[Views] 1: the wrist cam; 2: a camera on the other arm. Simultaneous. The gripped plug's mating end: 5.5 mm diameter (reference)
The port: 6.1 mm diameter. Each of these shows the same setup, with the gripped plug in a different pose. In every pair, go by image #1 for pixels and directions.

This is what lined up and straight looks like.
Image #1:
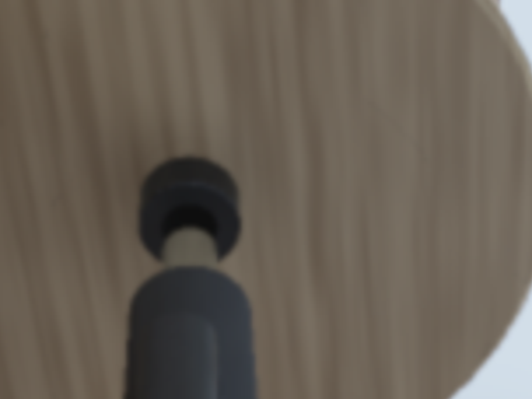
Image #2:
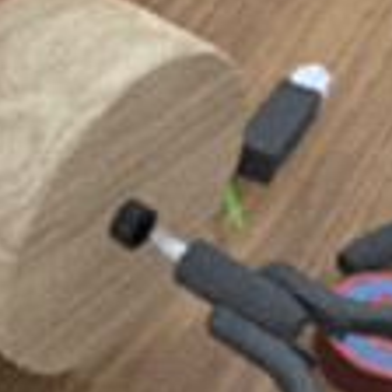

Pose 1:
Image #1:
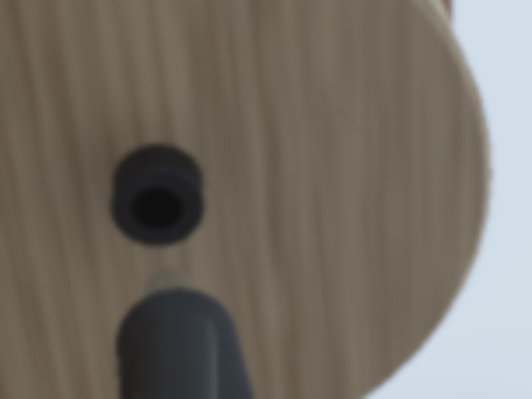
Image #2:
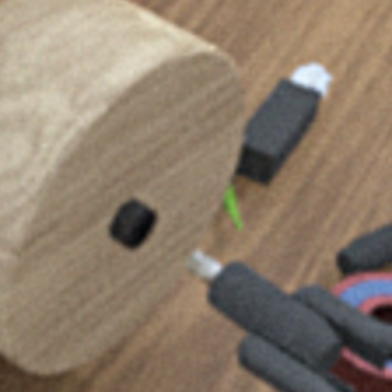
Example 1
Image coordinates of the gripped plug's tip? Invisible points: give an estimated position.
[166, 287]
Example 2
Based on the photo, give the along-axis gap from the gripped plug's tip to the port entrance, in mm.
15.4 mm

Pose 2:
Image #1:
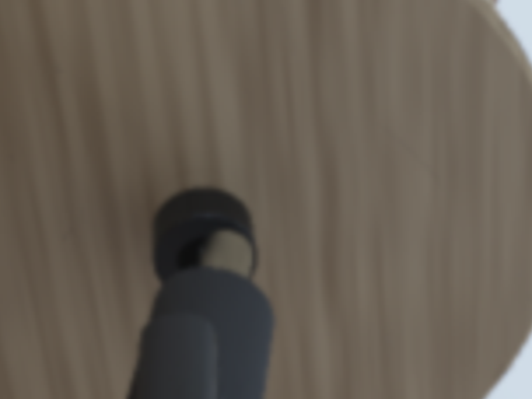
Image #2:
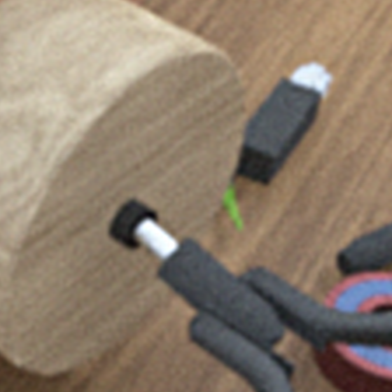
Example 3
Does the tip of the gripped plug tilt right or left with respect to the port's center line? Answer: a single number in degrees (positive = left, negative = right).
-12
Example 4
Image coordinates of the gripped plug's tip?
[227, 247]
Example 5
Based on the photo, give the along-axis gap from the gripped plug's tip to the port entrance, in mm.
0.5 mm
